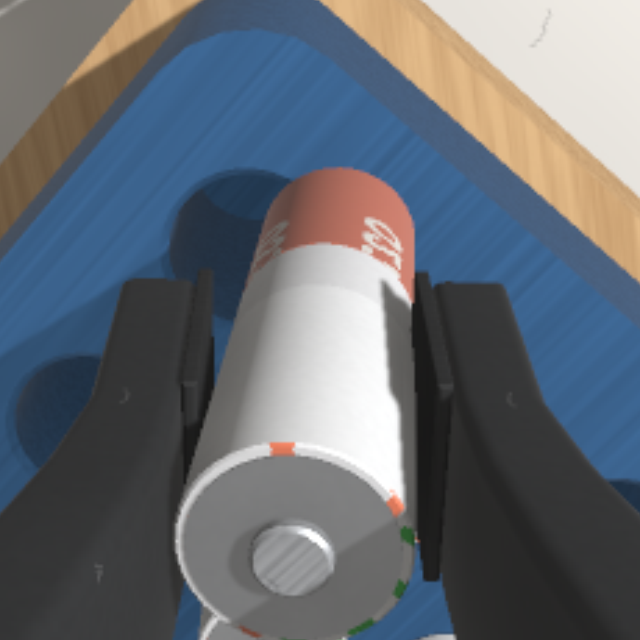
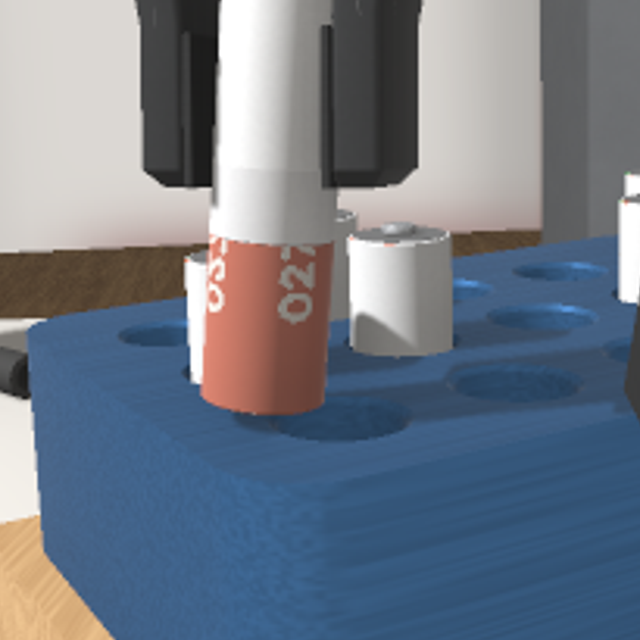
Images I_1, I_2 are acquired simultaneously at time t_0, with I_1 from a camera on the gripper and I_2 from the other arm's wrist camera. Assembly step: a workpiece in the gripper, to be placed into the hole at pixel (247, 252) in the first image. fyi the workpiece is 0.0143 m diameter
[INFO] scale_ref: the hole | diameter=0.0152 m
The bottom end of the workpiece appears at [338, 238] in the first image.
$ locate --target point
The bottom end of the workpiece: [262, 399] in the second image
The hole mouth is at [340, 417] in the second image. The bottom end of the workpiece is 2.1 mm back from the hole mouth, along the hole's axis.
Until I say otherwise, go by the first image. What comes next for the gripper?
Tilt the workpiece's tail end 5 degrees right and 3 degrees toward the camera, pivoting on its leading end. Shift the workpiece 8.7 mm left and 2.1 mm away from the camera. Then push it straight in.
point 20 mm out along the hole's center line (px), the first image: [239, 332]
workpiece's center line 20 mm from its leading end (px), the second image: [272, 228]
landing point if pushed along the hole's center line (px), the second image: [263, 417]
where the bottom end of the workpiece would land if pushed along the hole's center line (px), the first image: [337, 231]
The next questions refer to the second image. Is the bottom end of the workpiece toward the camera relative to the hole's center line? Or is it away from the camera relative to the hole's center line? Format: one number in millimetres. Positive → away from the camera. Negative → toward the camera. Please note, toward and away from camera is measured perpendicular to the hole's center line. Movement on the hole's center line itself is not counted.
1.1
